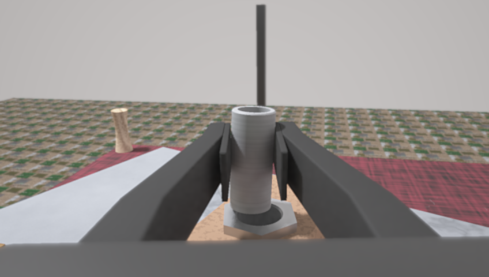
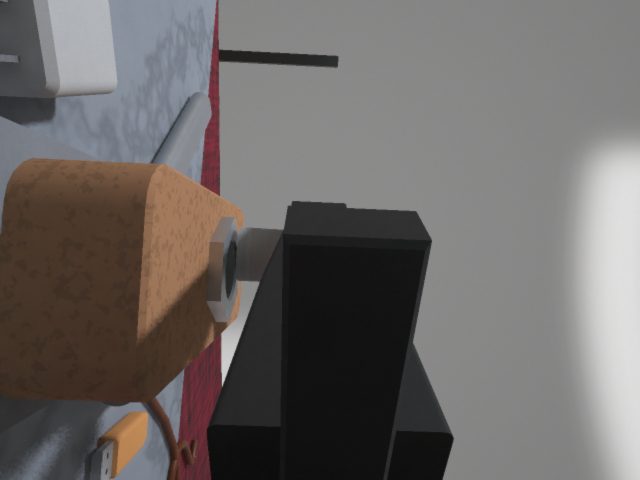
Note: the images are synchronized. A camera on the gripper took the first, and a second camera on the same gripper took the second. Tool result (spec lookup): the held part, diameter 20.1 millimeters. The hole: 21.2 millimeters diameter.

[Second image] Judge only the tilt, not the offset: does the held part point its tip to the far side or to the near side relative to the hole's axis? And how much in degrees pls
4 degrees to the near side

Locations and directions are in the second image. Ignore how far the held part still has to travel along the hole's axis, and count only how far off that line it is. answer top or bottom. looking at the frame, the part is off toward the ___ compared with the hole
top

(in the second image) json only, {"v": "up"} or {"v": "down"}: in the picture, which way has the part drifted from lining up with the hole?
{"v": "up"}

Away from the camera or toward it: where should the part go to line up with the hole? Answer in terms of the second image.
Toward it

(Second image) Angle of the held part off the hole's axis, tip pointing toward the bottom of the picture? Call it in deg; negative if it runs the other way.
-1
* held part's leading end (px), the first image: (250, 204)
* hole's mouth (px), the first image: (258, 213)
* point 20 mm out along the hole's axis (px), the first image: (258, 174)
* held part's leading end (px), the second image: (239, 253)
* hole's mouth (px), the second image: (231, 269)
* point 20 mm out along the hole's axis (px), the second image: (286, 271)
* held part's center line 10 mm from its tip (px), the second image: (266, 255)
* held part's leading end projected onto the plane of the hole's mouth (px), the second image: (233, 253)
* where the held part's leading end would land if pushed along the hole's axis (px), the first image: (250, 208)
